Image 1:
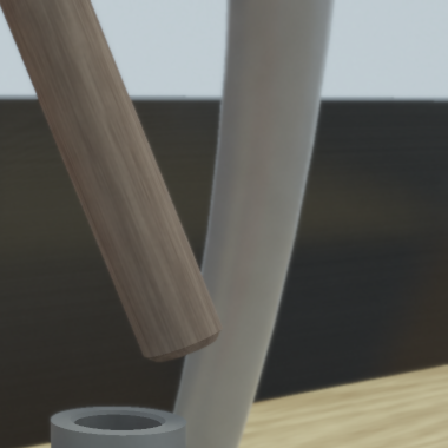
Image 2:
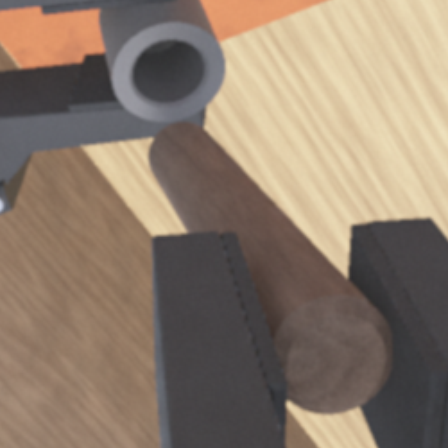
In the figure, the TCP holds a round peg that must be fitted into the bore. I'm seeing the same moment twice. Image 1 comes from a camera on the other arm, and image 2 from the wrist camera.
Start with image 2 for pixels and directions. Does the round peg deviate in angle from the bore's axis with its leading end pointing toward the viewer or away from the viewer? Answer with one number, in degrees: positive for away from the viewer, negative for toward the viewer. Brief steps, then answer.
If it were straight, the round peg would be seen about 37° from end-on
It's seen about 16° from end-on
Its rear end leans 37 - 16 = 21° toward the viewer, so its leading end points away from the viewer
Answer: 21
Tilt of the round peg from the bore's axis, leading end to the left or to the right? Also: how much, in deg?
6 degrees left
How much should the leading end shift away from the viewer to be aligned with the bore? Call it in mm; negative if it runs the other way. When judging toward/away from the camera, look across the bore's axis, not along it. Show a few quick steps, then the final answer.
Image 2: leading end at [181, 154], bore at [169, 73]
Image 1: leading end at [185, 349], bore at [117, 419]
Let g be the gap along the axis, d the offset away from image 2's camera, and s the offset to the right in image 2
s ≈ -2.4 mm
In image 2 it looks 14.6 mm out along the axis: 0.53 g + 0.85 d + 0.01 s = 14.6
In image 1 it looks 11.1 mm out along the axis: 0.98 g + 0.06 d + 0.2 s = 11.1
Solving: g = 11.2 mm, d = 10.2 mm
Answer: -10.2
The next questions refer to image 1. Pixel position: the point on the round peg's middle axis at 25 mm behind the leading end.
[125, 200]
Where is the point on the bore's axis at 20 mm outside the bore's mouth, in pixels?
[117, 294]
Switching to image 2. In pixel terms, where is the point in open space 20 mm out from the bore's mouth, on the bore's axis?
[189, 133]
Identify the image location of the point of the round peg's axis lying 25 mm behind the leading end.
[208, 189]
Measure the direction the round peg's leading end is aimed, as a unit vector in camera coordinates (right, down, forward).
[-0.08, -0.18, 0.98]
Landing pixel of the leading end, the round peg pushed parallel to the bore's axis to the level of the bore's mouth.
[170, 120]
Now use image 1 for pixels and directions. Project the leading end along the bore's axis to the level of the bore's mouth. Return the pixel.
[184, 419]
